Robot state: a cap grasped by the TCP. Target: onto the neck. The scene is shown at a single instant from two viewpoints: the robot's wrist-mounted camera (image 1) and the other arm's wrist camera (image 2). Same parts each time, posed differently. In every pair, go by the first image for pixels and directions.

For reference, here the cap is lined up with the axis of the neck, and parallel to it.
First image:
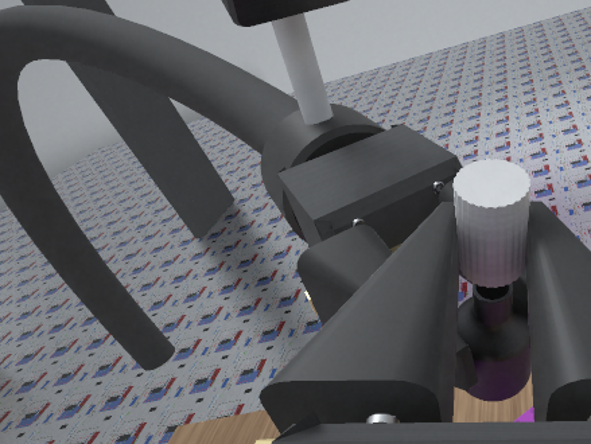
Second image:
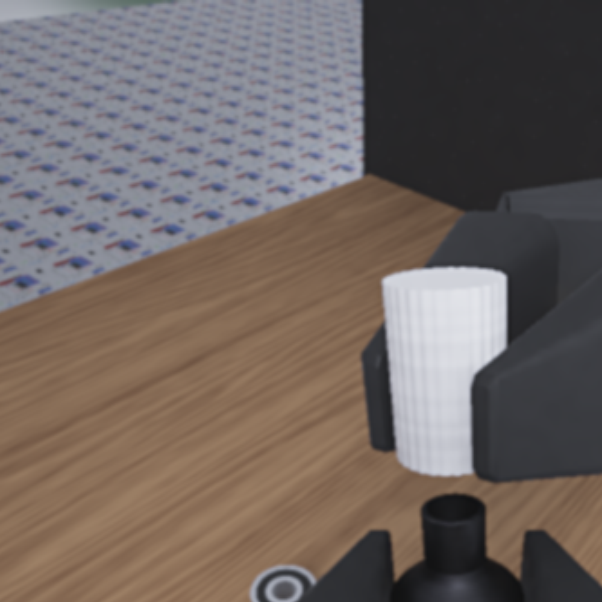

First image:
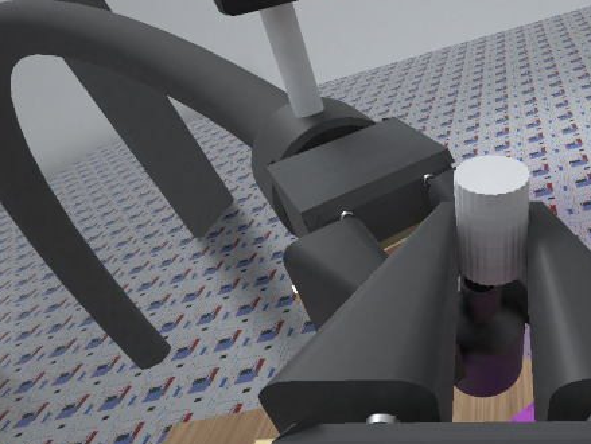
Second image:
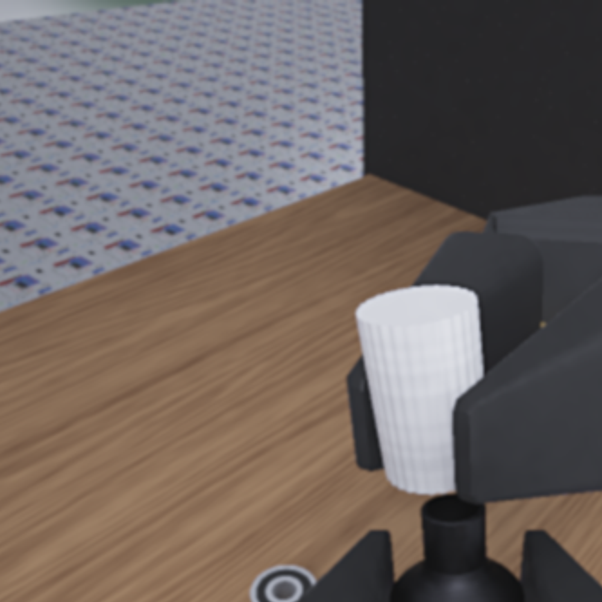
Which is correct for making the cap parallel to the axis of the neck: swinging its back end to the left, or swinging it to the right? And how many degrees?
0°
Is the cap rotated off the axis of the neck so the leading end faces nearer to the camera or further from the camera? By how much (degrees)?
7° nearer
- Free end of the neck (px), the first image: [481, 278]
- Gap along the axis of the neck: 7.4 mm

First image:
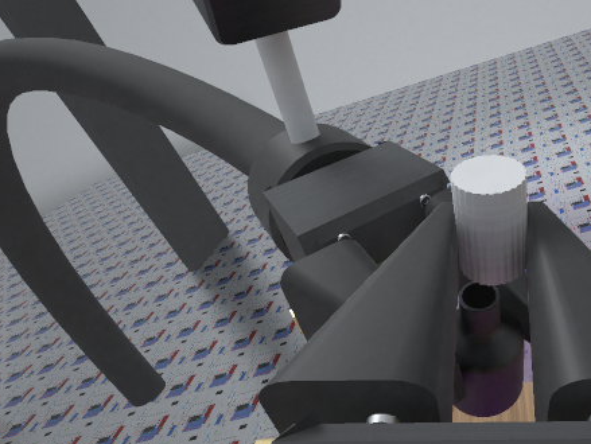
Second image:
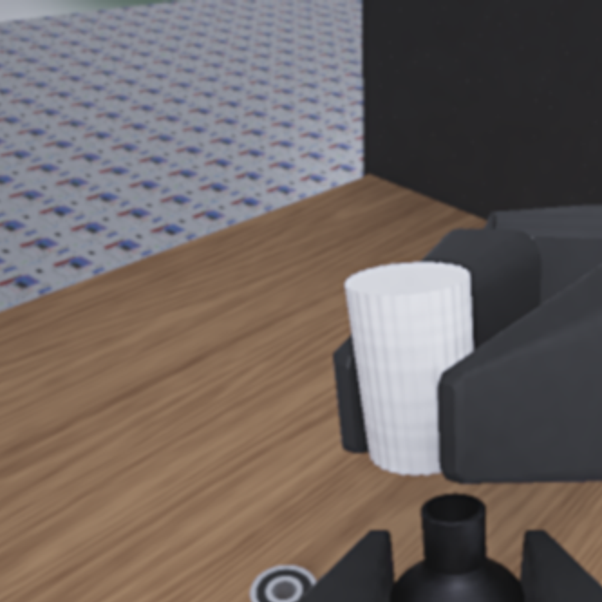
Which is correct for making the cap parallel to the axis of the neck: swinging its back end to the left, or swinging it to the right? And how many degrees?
1° right
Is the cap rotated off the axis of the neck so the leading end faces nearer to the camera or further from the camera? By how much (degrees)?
4° nearer
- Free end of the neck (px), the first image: [479, 295]
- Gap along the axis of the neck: 11.3 mm

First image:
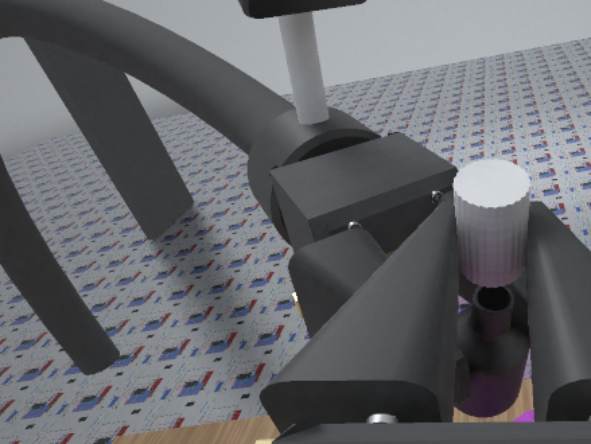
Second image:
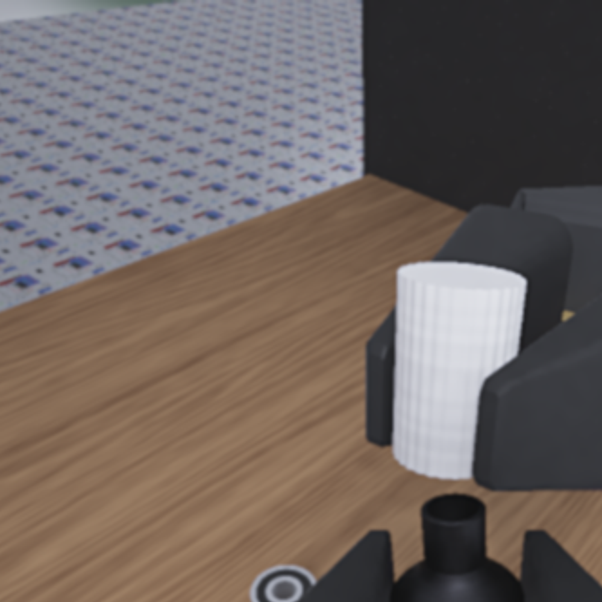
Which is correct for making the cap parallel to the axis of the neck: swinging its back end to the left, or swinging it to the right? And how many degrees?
5° right
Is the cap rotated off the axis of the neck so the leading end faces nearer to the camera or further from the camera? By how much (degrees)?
3° further
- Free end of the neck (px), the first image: [493, 297]
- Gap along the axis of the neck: 12.0 mm

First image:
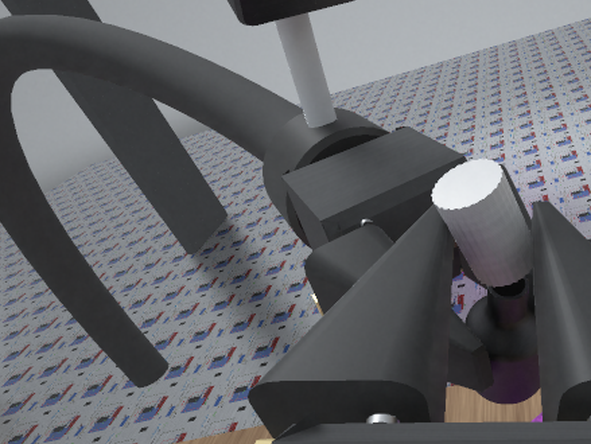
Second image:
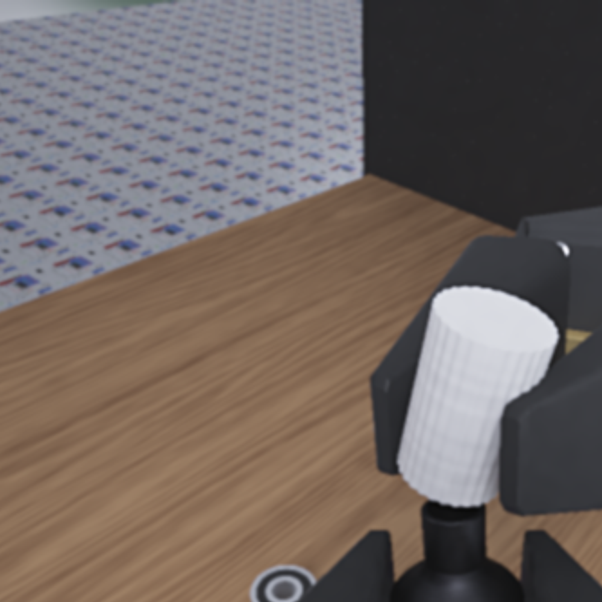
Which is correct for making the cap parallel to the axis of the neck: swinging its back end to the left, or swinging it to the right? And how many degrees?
20° right
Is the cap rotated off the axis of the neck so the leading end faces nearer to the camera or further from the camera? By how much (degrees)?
0°
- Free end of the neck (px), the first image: [508, 283]
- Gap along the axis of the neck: 8.2 mm
